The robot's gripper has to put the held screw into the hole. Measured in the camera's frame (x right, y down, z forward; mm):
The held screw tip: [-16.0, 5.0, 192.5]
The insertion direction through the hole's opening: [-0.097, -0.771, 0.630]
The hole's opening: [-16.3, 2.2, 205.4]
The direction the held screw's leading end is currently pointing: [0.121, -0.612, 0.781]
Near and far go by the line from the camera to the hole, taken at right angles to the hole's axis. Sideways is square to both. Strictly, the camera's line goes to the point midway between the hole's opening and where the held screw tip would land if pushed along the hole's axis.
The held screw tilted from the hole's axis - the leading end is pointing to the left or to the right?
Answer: right
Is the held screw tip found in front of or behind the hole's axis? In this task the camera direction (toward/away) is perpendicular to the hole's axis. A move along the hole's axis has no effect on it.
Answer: in front
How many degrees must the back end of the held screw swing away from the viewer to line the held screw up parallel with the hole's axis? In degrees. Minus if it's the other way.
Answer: 13
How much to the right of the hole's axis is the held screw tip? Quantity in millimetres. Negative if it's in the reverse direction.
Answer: -1.0
